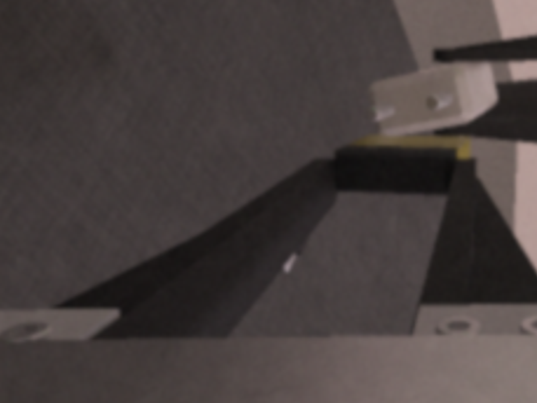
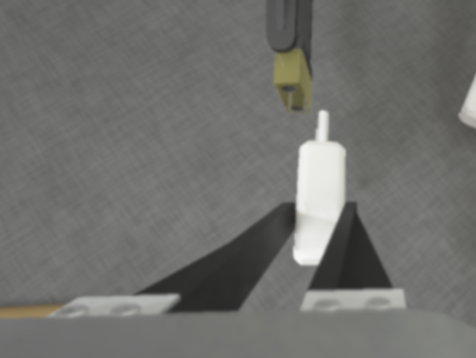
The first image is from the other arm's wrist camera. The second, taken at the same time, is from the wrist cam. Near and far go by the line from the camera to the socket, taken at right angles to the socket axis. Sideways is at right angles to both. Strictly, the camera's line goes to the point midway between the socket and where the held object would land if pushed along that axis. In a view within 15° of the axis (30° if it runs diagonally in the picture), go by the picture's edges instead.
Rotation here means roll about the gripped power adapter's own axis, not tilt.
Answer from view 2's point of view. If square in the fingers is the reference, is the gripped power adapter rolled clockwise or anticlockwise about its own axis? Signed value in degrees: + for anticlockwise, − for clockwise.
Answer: -12

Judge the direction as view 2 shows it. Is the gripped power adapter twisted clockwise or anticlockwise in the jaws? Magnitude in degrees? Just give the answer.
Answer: 12 degrees clockwise
